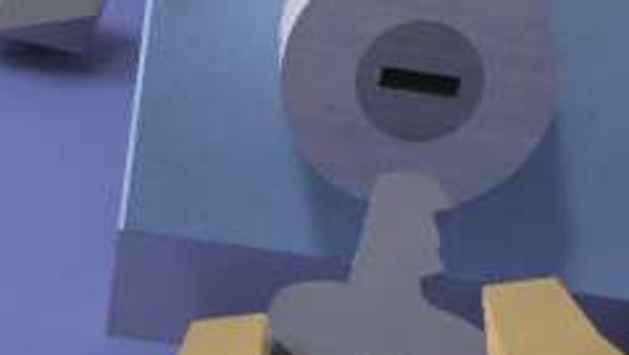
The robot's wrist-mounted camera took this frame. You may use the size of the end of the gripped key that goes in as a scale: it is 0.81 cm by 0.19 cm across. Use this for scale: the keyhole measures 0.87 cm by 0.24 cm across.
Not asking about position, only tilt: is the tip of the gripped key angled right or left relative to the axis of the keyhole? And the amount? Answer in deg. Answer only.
6° right
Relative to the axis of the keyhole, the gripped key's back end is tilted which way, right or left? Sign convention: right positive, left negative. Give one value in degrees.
-6
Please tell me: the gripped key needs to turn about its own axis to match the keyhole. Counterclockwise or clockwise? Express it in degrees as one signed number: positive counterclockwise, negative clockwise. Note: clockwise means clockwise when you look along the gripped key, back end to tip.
5
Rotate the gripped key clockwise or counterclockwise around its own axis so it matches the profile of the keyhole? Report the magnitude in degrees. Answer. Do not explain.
5° counterclockwise
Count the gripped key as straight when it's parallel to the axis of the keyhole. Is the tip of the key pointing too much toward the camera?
No
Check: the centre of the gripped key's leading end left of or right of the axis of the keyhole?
Left
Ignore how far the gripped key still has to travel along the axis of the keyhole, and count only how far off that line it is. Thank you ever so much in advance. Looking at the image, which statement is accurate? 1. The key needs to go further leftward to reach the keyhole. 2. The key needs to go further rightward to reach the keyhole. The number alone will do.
2
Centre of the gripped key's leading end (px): (419, 184)
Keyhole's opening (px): (419, 82)
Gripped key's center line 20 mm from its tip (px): (405, 256)
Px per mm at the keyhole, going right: 9.2
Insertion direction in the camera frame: [-0.02, -0.46, 0.89]
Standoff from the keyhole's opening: 27.0 mm
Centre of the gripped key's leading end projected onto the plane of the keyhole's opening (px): (402, 86)
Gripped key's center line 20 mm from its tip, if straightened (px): (435, 277)
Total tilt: 9°
